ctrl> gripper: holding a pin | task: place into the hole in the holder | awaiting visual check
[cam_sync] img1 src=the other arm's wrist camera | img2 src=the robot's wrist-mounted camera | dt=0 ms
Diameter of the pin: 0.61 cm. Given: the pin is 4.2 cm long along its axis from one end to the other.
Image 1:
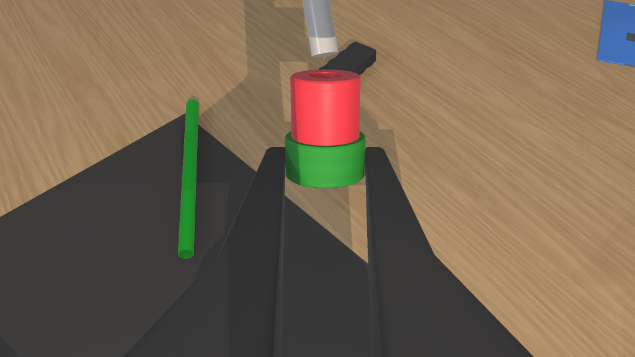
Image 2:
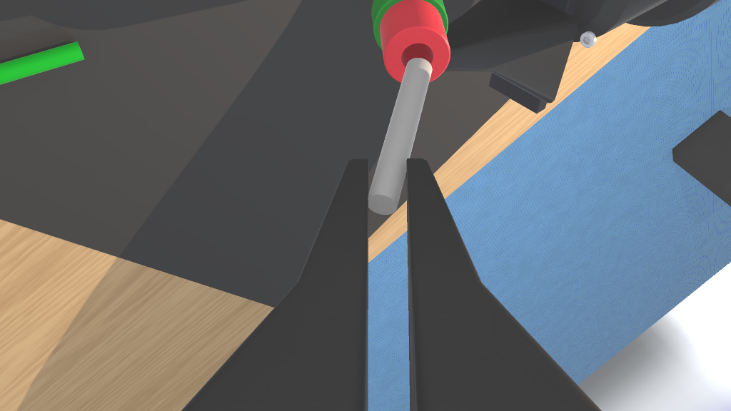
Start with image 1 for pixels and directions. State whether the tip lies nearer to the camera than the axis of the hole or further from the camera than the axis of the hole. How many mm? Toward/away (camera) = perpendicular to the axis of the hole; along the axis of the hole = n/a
0.0 mm
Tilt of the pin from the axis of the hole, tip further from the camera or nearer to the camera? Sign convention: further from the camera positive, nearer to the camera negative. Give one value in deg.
-15
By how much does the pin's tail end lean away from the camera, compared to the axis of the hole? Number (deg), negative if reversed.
15
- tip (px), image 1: (325, 54)
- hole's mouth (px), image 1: (325, 75)
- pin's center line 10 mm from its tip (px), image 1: (317, 9)
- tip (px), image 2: (419, 68)
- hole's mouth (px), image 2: (417, 57)
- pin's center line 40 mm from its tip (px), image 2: (383, 197)
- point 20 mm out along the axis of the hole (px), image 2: (427, 105)
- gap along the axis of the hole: 4.6 mm
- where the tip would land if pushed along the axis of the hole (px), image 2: (417, 58)
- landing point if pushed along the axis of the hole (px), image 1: (325, 75)
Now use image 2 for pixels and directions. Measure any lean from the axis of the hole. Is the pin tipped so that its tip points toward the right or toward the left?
Its tip points toward the right.
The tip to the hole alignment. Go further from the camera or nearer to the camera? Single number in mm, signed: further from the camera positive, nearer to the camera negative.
-0.1
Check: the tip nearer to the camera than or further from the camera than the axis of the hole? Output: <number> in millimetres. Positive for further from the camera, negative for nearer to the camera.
0.1
